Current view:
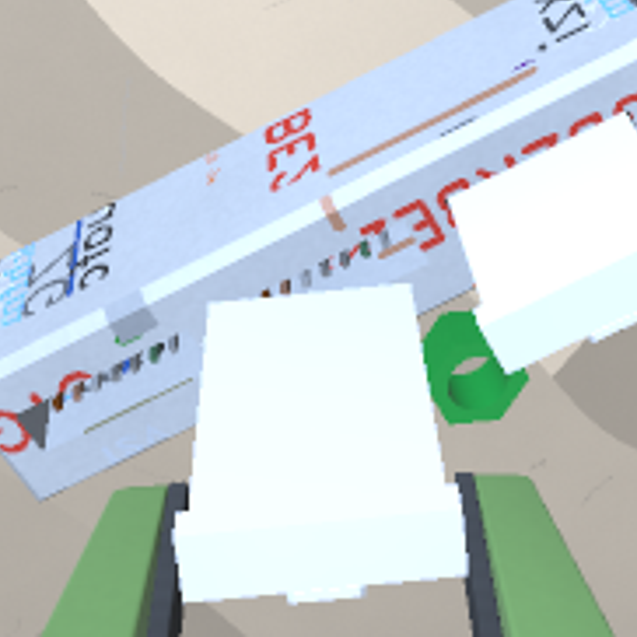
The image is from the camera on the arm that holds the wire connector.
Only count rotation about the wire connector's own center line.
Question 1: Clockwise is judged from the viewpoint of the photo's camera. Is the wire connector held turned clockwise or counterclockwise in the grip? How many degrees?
counterclockwise, 3 degrees

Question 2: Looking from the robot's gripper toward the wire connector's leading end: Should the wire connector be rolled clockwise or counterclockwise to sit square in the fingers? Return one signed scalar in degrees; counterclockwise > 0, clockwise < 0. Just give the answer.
-3

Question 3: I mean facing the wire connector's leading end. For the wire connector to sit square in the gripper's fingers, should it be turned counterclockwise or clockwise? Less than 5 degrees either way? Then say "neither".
neither

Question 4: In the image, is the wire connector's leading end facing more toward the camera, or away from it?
away
